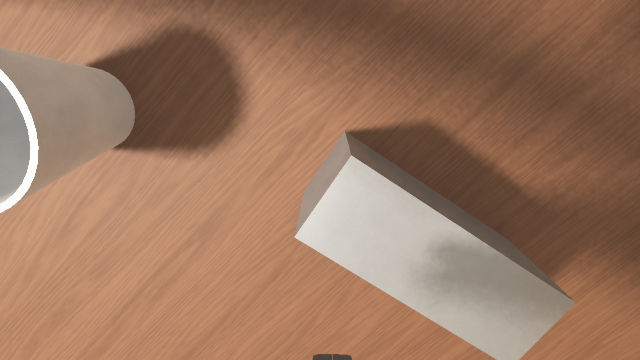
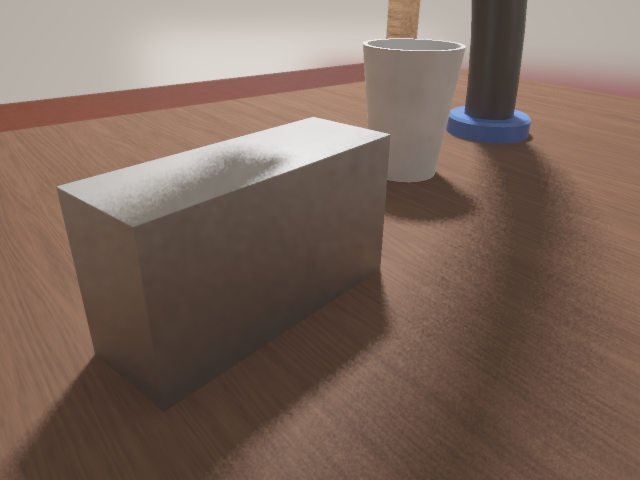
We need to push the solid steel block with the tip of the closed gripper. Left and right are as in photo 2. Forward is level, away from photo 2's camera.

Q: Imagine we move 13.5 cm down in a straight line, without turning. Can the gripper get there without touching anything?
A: No
